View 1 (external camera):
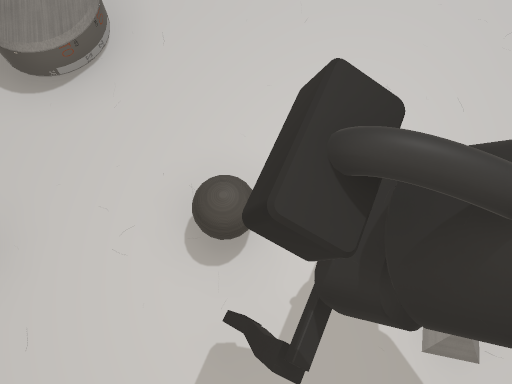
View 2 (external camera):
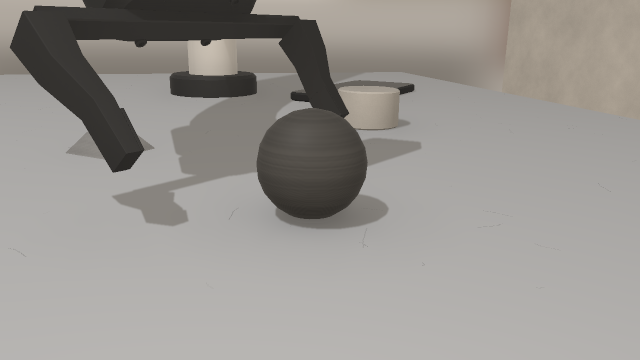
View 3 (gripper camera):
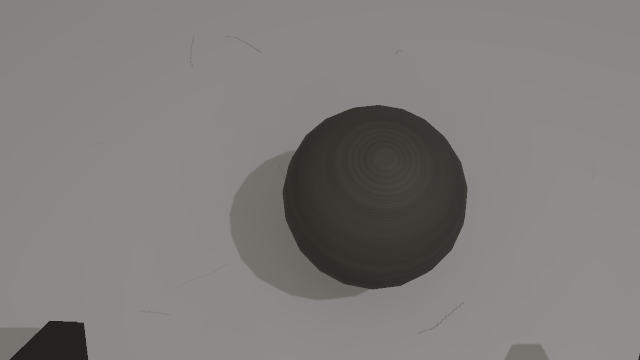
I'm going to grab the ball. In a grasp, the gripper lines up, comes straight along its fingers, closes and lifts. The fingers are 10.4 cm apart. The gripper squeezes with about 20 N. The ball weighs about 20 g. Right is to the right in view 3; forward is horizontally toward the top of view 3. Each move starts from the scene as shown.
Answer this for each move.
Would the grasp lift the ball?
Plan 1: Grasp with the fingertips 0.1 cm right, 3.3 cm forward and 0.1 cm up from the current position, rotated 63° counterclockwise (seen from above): Yes.
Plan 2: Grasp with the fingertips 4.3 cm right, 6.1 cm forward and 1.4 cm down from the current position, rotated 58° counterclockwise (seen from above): No.
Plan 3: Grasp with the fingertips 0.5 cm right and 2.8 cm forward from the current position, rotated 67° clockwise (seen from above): Yes.
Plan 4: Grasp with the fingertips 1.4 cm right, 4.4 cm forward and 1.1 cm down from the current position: Yes.
